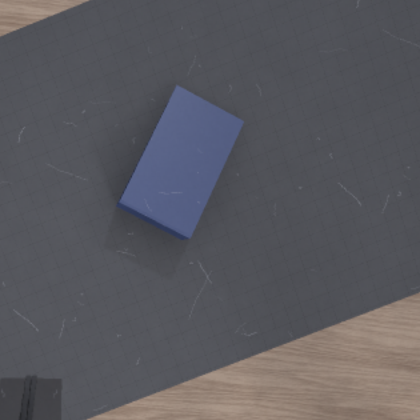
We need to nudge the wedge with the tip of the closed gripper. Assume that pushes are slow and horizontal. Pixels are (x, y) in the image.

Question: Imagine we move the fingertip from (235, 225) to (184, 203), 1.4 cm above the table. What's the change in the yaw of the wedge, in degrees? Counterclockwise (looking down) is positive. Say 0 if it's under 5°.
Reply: -16
